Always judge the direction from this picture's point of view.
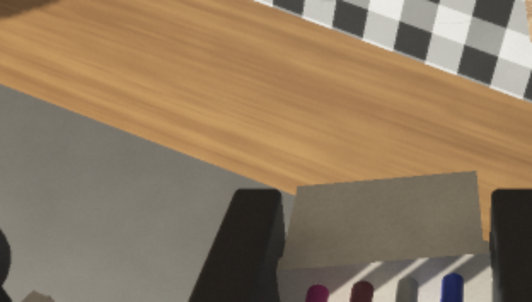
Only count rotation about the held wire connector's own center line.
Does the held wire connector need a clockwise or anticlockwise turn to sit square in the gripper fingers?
clockwise
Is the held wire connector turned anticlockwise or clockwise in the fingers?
anticlockwise
